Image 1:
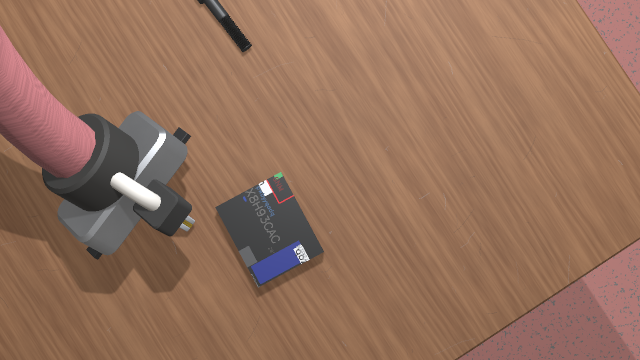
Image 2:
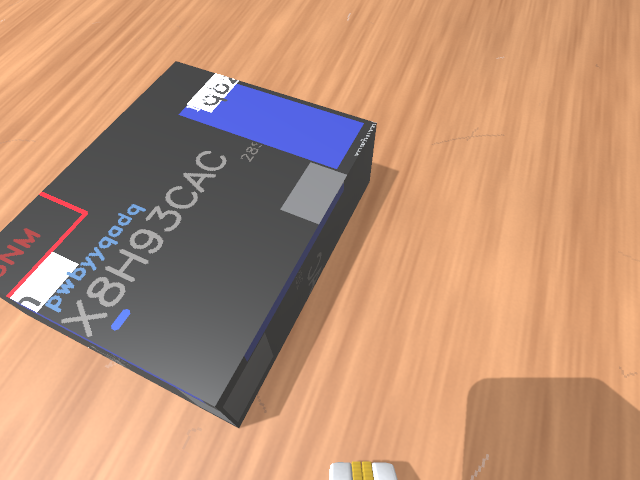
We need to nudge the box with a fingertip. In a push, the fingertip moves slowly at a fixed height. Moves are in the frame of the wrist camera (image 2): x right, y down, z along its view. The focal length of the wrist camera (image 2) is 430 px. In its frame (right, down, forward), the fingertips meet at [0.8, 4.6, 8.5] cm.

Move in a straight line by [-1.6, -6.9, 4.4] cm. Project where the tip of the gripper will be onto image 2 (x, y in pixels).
[295, 163]

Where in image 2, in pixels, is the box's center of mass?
[202, 218]

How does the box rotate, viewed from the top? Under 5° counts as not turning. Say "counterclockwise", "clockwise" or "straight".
counterclockwise
